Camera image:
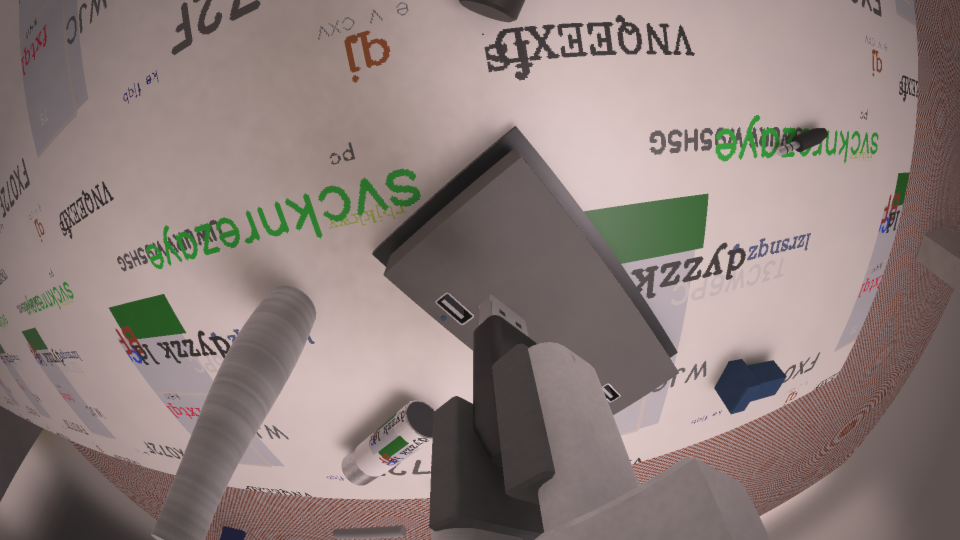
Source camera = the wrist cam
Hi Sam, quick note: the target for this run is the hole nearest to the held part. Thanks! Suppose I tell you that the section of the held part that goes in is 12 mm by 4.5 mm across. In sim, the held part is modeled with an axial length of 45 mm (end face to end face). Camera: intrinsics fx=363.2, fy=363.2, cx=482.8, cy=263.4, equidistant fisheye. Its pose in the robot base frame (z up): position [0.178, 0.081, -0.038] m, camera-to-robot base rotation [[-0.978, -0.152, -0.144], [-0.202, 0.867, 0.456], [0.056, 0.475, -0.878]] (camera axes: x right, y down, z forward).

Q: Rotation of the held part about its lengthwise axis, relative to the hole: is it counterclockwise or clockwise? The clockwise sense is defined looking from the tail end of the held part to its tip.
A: Counterclockwise
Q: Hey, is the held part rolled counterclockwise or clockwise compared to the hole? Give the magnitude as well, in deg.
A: Counterclockwise, 8°
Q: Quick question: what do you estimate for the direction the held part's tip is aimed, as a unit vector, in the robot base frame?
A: [-0.05, 0.09, -0.99]
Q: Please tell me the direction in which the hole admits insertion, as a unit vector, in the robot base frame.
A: [0.00, 0.00, -1.00]
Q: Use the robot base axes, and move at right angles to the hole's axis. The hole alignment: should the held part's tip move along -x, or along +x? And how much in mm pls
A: +x, 9 mm
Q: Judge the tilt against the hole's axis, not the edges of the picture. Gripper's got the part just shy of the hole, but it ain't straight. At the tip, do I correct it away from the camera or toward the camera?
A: Toward
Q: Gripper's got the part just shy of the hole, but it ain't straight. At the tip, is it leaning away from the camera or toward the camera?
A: Away
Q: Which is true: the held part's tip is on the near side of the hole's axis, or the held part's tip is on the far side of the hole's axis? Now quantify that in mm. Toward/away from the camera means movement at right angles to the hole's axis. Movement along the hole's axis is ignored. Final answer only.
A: Near side, 15 mm
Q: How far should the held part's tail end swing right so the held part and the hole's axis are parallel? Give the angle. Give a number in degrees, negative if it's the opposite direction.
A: 2
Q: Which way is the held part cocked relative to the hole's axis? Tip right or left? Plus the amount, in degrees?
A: Right, 2°
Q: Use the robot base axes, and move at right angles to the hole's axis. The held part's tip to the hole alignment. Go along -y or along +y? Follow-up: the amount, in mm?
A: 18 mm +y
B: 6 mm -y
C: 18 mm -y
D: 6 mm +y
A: A
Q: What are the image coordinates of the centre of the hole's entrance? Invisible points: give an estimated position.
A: x=454, y=309
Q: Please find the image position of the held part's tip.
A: x=502, y=313
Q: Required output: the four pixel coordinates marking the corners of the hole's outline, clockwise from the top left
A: x=436, y=301, x=447, y=293, x=473, y=316, x=462, y=324
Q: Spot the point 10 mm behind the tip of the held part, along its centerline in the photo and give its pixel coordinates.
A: x=505, y=335
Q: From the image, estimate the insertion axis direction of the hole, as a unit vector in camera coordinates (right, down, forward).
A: [-0.06, -0.47, 0.88]
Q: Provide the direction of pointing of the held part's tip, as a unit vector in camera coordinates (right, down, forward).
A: [-0.02, -0.39, 0.92]
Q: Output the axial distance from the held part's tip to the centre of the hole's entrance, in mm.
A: 25 mm
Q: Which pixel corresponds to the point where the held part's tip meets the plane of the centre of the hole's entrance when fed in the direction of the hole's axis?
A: x=494, y=266
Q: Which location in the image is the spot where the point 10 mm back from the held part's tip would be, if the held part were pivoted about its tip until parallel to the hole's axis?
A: x=506, y=338
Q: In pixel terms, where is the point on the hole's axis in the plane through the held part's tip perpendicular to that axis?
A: x=454, y=360
